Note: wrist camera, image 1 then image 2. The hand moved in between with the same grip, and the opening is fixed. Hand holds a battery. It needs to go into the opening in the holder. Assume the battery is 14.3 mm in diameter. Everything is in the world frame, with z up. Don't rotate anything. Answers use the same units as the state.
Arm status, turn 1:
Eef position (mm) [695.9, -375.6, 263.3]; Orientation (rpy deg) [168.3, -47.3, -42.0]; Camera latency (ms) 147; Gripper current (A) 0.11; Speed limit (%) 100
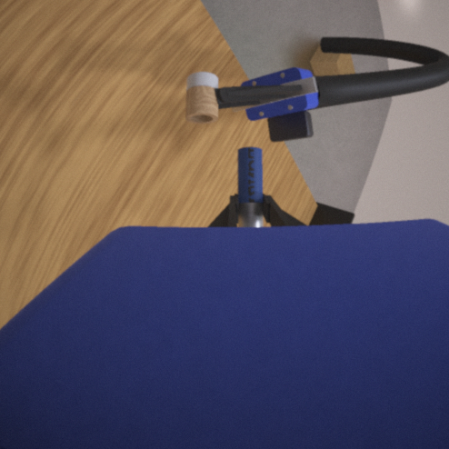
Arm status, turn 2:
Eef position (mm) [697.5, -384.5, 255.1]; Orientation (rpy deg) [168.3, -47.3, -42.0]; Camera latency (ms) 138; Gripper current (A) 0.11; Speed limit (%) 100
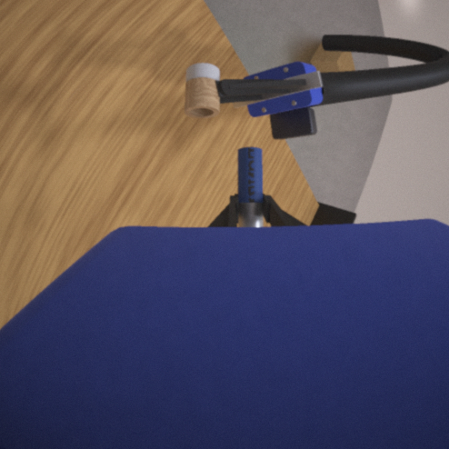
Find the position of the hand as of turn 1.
[695.9, -375.6, 263.3]

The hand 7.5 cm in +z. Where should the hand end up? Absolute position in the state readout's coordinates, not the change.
[697.5, -384.5, 330.1]
